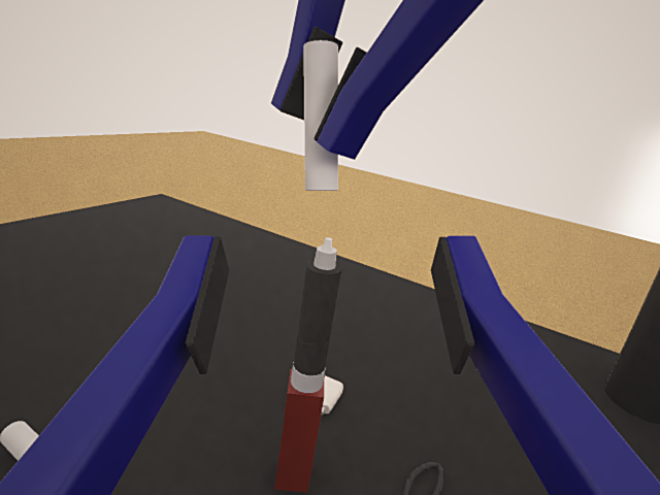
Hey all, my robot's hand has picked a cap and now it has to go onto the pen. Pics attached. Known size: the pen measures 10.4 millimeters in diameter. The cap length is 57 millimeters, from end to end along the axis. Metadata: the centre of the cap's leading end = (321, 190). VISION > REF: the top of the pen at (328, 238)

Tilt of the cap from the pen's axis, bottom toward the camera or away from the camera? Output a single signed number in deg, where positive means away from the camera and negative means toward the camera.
-14
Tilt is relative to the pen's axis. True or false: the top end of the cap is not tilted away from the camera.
False
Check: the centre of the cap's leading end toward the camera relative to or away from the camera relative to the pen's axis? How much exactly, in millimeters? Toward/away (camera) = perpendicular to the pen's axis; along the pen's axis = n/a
toward, 10.7 mm
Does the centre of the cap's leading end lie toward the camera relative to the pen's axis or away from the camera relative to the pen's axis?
toward
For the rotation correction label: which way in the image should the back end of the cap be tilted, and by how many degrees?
Right, 9°
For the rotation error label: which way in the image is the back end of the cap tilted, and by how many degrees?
Left, 9°
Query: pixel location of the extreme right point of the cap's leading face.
(338, 190)
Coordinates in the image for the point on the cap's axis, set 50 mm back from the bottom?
(320, 64)
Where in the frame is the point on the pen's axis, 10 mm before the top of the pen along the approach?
(331, 218)
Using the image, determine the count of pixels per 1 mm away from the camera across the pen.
0.8
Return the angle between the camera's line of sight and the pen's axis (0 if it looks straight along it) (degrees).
70°
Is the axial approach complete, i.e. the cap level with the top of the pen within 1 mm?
no
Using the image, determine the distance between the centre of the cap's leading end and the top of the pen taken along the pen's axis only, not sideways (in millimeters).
24.8 mm
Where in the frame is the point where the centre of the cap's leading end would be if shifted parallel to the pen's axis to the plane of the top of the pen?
(314, 245)
